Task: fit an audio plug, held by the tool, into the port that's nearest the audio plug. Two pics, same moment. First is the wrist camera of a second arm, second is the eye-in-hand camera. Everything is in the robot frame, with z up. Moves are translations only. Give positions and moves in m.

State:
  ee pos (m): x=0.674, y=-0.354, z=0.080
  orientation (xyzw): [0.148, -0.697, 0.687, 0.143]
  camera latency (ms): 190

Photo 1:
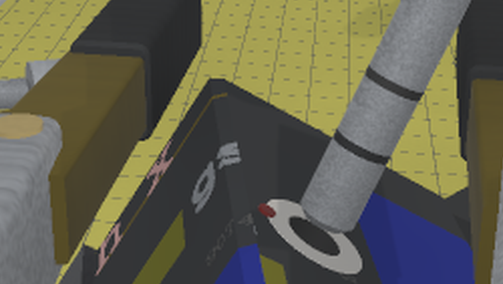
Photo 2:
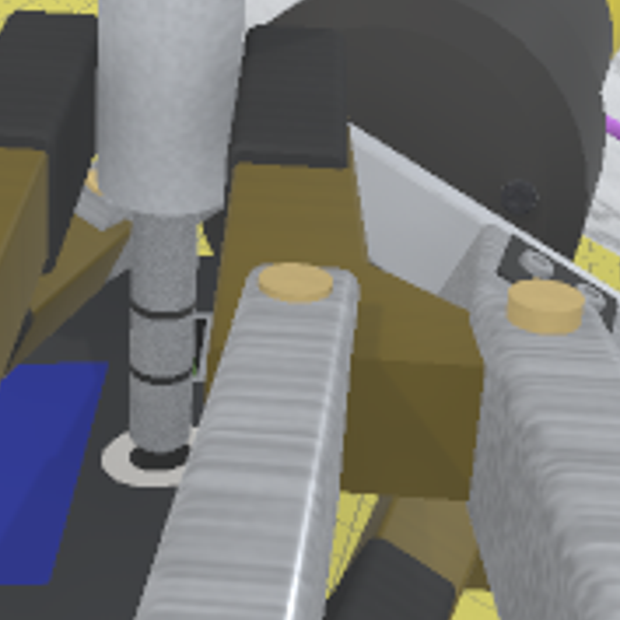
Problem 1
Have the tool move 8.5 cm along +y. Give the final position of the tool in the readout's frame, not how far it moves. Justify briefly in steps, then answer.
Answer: Now at x=0.674, y=-0.354, z=0.080
Move by x=0.000, y=0.085, z=0.000
x: 0.674 + 0.000 = 0.674
y: -0.354 + 0.085 = -0.269
z: 0.080 + 0.000 = 0.080
=> x=0.674, y=-0.269, z=0.080
